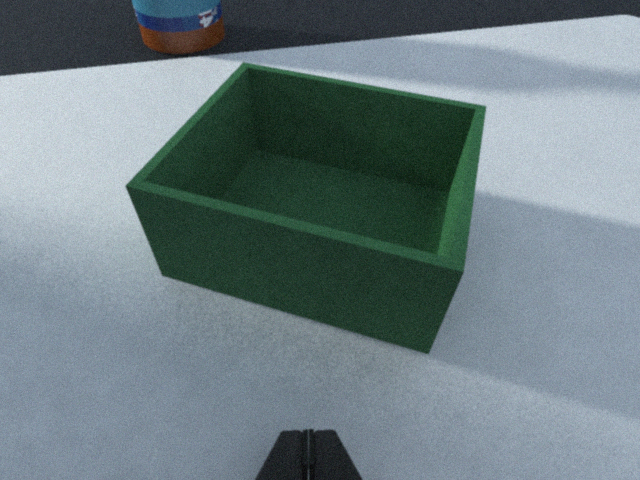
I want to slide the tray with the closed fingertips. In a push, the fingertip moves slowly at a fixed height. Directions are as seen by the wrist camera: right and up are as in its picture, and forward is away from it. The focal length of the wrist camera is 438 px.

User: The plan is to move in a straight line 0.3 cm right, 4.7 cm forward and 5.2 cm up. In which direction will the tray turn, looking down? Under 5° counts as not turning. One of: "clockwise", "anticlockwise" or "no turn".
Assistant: no turn
